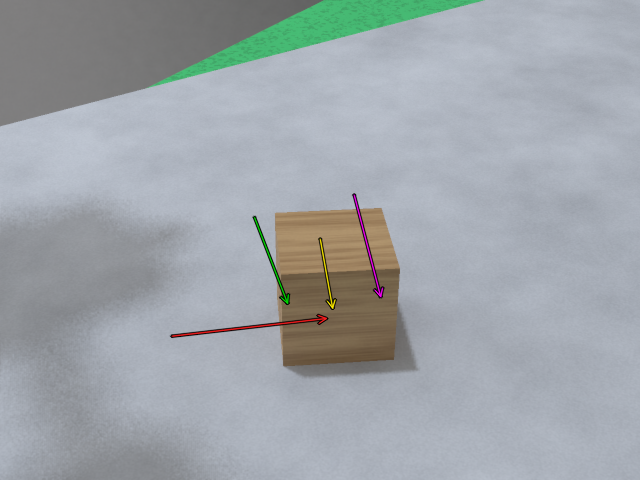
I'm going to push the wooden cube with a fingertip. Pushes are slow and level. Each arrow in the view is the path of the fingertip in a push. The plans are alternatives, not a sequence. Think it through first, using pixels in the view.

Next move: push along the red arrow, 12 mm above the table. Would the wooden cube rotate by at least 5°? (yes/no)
Center of mass: (333, 285)
Path: (171, 336) to (326, 318)
Looking along the push, its line passes 9 mm right of the center of mass.
Pushing on the right turns it counterclockwise.
Answer: yes

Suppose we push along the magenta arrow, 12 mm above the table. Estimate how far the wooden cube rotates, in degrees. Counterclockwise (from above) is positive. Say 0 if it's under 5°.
Center of mass: (333, 285)
Path: (354, 194) to (380, 296)
Looking along the push, its line passes 14 mm left of the center of mass.
Pushing on the left turns it clockwise.
Answer: -37
